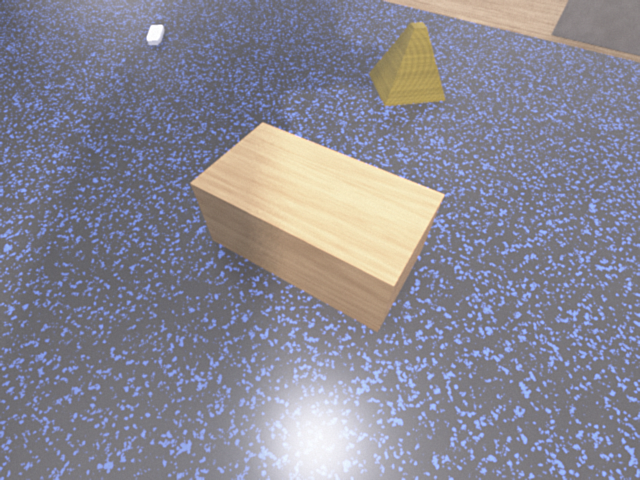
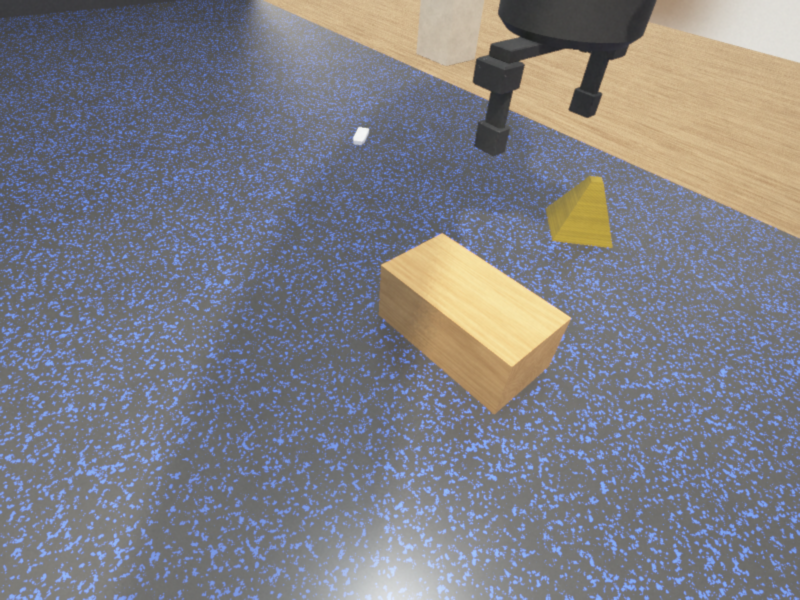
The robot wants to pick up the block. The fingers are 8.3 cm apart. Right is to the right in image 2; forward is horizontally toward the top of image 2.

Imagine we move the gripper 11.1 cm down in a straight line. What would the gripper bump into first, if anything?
The block
